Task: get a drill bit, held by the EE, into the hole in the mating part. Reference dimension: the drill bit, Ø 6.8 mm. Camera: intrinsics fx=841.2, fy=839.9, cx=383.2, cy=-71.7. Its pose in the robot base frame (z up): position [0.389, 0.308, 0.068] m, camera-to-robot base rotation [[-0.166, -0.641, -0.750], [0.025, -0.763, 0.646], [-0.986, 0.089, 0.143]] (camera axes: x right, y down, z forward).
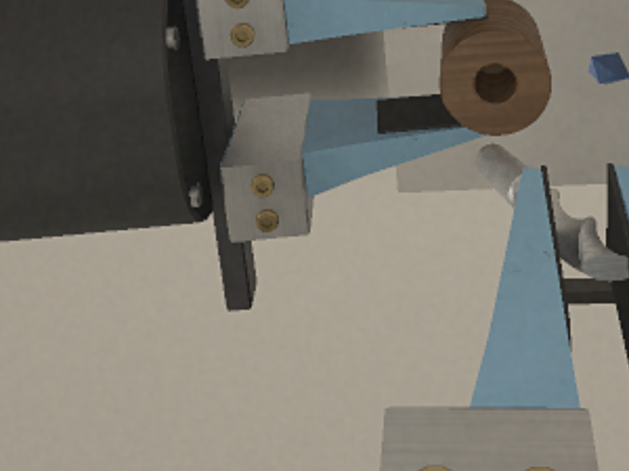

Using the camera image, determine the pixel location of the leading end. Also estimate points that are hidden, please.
[491, 160]
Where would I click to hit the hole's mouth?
[495, 84]
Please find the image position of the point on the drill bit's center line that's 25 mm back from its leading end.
[522, 188]
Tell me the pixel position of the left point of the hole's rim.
[474, 86]
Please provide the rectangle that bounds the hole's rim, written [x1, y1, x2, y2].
[474, 65, 516, 104]
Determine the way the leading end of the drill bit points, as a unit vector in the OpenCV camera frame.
[-0.08, 0.09, 0.99]
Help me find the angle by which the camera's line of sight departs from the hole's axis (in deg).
23
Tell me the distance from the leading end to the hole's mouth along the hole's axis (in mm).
9.8
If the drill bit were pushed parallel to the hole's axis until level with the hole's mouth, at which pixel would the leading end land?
[490, 138]
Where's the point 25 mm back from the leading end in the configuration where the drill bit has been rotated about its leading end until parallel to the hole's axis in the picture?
[497, 232]
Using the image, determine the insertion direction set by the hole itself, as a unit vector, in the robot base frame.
[-0.61, 0.79, 0.03]
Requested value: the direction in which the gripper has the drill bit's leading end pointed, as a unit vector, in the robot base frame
[-0.79, 0.57, 0.22]
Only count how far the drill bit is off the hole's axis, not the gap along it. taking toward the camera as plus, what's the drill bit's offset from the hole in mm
-11.7 mm
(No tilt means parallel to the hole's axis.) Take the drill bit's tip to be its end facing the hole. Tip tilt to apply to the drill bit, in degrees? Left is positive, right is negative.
-11°
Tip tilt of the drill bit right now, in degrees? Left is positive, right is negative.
+11°
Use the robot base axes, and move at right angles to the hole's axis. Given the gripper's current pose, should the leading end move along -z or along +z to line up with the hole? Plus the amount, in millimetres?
2.1 mm -z
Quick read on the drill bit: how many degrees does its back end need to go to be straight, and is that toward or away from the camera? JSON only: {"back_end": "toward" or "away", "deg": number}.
{"back_end": "away", "deg": 16}
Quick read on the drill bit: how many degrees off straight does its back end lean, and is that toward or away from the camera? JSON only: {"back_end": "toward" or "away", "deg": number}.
{"back_end": "toward", "deg": 16}
